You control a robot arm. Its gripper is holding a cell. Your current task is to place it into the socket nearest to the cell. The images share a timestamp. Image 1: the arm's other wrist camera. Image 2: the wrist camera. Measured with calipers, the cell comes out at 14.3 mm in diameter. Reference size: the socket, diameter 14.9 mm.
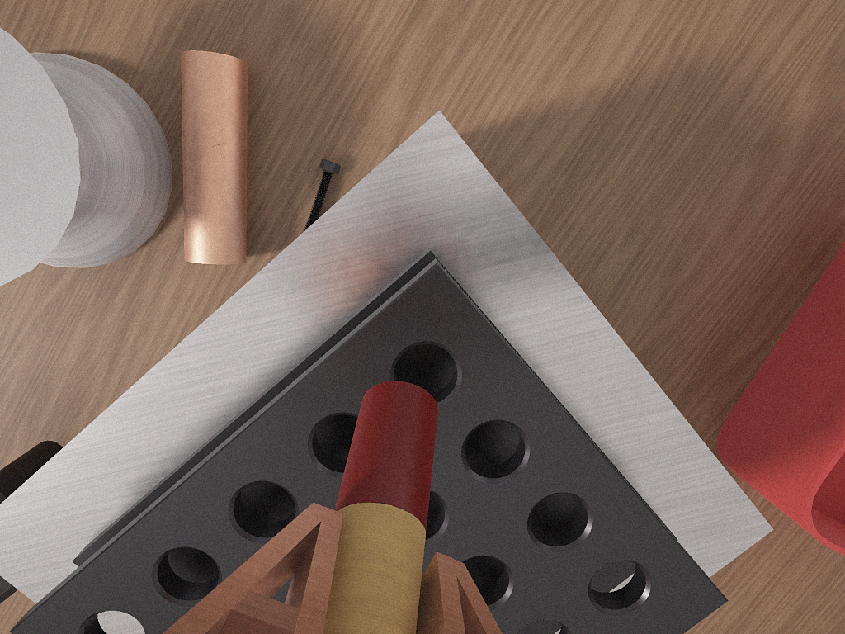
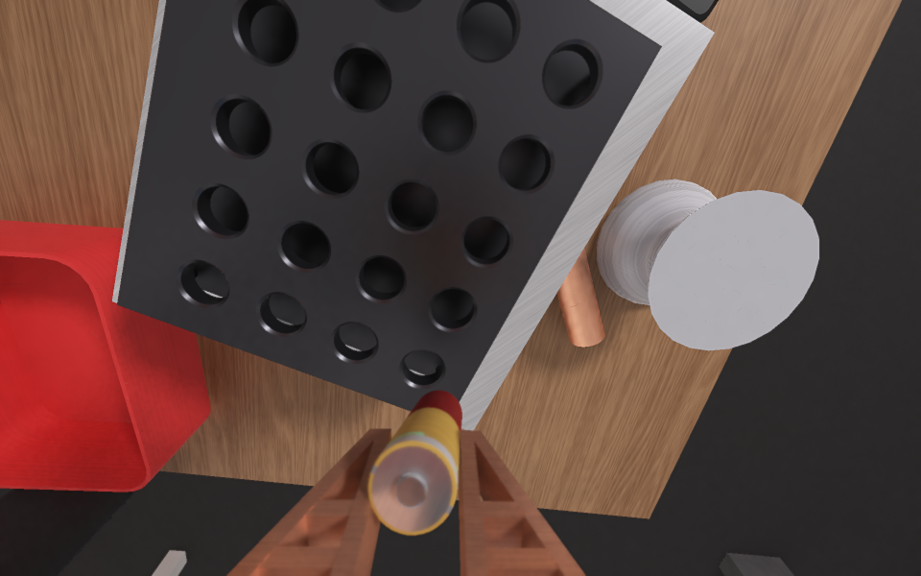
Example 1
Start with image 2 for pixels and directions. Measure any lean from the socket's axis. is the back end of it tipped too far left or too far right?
left

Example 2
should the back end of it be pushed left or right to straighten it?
right

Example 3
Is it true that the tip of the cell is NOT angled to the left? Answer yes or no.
yes

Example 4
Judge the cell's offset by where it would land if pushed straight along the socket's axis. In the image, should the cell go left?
Yes

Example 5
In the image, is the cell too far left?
No

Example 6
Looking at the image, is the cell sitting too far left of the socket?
No

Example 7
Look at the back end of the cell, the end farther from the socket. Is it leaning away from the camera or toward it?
Toward it

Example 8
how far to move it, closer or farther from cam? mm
farther, 1 mm

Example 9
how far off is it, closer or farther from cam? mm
closer, 1 mm

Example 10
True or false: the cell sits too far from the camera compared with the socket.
False
